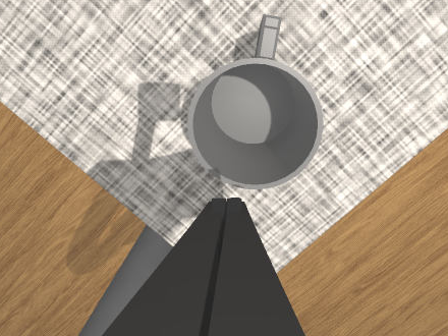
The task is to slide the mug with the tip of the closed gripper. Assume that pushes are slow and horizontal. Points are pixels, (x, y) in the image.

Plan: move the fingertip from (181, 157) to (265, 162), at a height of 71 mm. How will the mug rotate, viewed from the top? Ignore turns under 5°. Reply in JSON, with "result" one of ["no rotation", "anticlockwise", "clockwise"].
{"result": "anticlockwise"}

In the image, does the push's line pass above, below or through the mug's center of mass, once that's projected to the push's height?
Below it

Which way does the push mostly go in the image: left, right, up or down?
right
